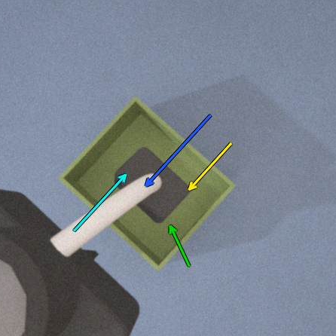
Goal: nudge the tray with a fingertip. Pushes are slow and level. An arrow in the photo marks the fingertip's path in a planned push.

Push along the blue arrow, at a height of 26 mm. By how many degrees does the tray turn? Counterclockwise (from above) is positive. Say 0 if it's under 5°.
0
